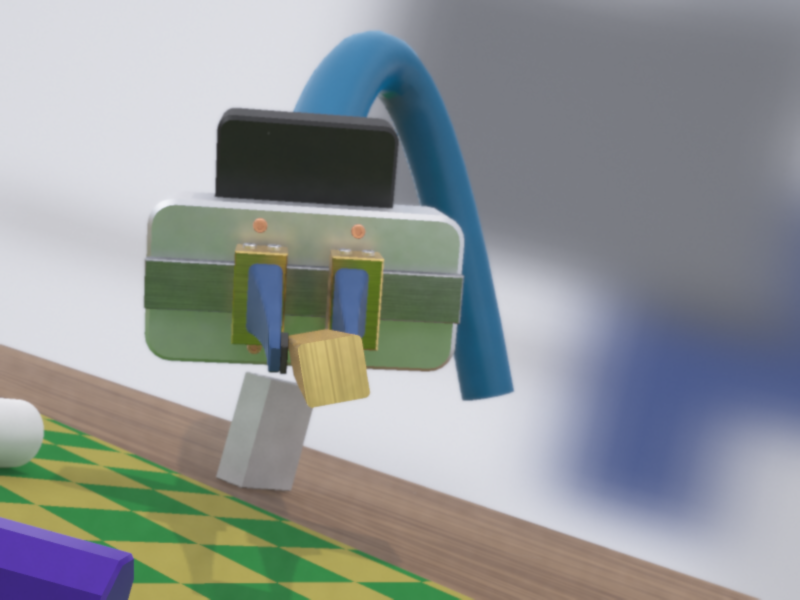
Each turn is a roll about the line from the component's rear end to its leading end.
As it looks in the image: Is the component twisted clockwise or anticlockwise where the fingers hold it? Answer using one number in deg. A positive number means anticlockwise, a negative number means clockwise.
12.4
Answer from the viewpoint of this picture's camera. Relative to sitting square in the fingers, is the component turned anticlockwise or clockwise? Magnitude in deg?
12.4° anticlockwise
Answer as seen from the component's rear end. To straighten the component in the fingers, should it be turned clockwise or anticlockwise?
anticlockwise
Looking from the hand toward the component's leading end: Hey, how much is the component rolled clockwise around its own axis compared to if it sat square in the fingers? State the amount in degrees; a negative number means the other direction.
12.4
